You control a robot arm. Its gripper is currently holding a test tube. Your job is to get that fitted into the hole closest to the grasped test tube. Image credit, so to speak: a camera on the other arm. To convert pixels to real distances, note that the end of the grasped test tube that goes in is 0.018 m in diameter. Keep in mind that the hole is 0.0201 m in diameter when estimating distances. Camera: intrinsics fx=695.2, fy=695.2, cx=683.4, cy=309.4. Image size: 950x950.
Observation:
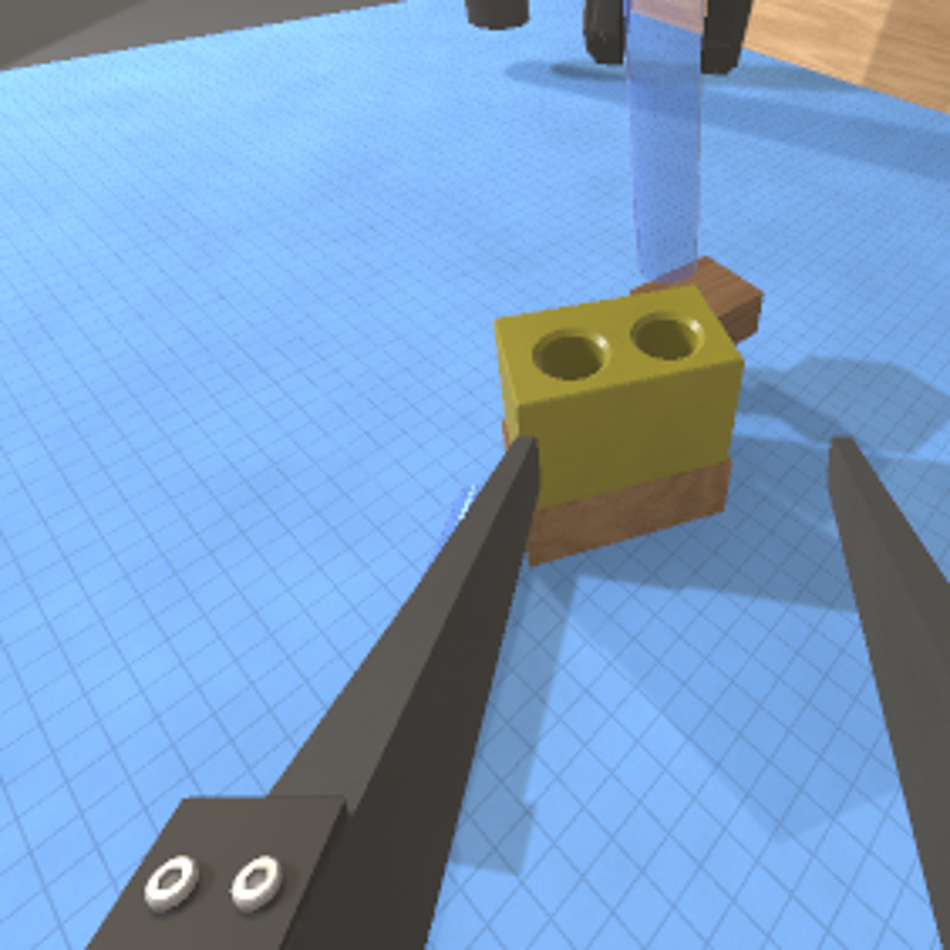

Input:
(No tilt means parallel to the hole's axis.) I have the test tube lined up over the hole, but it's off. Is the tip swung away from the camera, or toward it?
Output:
Away from the camera.

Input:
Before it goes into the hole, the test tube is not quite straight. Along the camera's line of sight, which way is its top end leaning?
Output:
Toward the camera

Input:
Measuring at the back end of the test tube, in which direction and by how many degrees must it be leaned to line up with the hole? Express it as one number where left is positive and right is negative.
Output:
-3.7°

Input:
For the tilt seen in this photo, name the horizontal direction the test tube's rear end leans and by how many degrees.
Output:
Left, 3.7°

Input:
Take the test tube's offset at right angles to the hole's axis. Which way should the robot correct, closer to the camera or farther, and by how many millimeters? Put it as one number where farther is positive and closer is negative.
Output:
-2.5 mm

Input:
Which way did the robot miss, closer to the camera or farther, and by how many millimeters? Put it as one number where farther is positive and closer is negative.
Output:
+2.5 mm

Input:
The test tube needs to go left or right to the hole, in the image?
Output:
Right

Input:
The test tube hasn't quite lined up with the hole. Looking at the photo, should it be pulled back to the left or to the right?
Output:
It should be pulled back to the right.

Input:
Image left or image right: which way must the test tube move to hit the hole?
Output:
Image right
